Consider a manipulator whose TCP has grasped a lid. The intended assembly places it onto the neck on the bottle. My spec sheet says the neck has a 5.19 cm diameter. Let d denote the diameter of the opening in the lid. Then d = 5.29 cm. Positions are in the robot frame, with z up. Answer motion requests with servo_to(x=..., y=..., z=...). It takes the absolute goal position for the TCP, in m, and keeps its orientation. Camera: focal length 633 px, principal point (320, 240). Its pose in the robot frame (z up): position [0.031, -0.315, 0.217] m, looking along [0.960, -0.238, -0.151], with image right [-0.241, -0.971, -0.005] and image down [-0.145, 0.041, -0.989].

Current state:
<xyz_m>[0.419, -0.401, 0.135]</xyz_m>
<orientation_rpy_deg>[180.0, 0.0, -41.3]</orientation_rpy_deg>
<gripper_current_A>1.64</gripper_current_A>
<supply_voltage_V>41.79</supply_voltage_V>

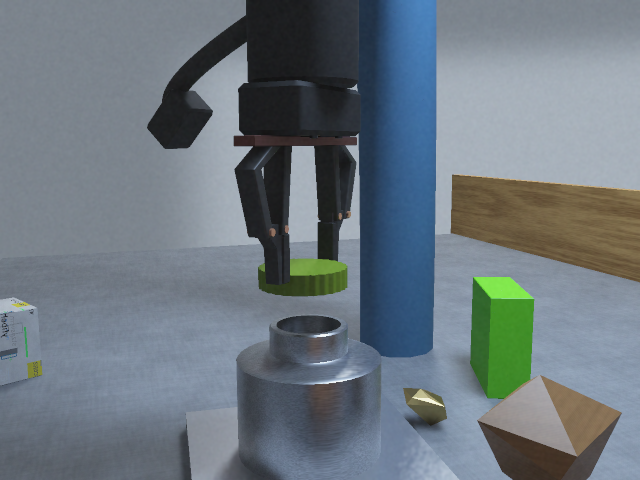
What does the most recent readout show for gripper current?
1.64 A

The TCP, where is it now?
[0.419, -0.401, 0.135]
